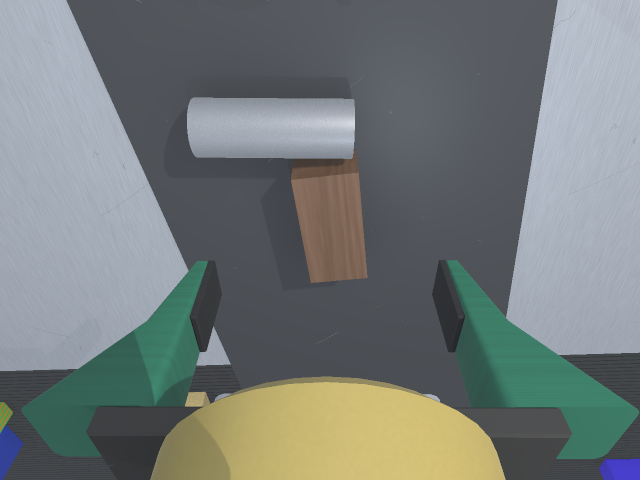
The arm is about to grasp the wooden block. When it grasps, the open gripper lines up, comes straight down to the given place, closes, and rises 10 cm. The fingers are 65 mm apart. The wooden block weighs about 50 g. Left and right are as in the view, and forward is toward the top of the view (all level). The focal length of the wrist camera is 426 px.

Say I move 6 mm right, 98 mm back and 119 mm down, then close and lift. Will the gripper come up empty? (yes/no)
no

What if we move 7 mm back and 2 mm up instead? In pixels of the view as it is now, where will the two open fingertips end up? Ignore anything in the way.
[220, 299] and [432, 299]

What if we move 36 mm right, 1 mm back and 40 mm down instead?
[334, 207] and [507, 206]
